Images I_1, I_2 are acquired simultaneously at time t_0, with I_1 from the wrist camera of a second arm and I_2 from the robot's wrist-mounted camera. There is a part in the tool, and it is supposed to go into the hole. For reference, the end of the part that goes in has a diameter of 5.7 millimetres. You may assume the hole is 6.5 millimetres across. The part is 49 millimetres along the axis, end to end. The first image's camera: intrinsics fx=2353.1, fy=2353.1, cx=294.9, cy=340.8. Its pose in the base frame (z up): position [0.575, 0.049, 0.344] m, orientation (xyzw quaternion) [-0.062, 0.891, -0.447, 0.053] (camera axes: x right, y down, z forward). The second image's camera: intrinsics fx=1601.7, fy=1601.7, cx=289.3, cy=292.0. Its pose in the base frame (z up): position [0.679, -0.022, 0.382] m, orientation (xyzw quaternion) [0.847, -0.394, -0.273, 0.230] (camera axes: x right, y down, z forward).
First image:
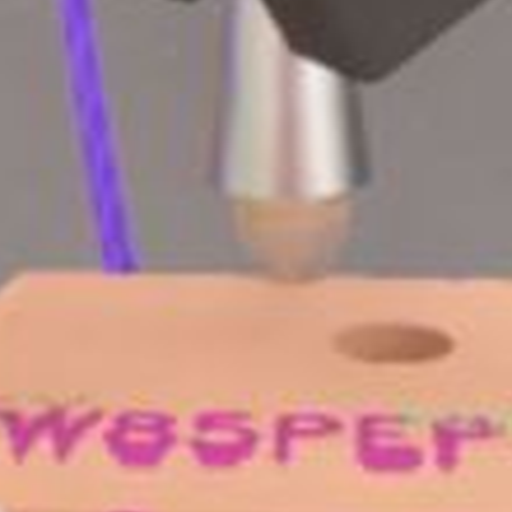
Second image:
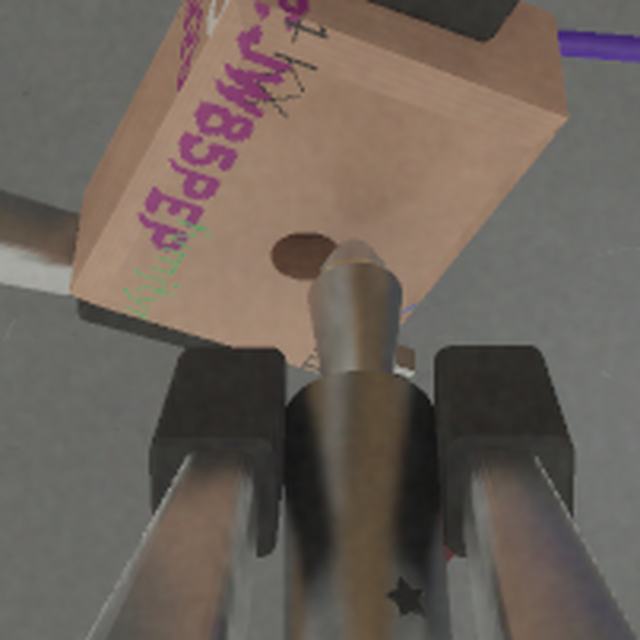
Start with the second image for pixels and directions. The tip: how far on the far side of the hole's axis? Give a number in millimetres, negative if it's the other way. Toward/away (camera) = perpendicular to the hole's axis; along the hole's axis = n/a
-3.7
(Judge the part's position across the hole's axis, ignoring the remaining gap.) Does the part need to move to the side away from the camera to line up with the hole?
Yes
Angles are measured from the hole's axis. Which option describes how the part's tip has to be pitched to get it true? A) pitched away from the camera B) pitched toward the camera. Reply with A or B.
B
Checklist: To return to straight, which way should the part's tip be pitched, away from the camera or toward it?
The tip should be pitched 2° toward the camera.
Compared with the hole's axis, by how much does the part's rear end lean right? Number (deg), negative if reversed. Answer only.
1
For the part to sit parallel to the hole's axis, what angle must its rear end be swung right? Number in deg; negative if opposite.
-1
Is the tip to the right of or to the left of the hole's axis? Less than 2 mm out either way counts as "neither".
Right
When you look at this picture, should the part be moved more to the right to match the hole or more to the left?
left
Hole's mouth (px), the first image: (392, 342)
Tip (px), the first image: (293, 276)
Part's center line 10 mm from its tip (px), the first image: (287, 86)
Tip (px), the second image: (353, 252)
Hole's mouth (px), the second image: (306, 256)
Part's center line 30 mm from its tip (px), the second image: (363, 541)
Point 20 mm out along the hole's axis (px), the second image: (302, 438)
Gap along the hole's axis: 2.8 mm
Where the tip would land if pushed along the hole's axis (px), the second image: (353, 228)
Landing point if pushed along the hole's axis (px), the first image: (293, 327)
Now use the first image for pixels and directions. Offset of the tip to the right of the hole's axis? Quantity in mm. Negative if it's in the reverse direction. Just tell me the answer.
-5.1
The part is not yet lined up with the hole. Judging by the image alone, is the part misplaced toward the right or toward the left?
Toward the left
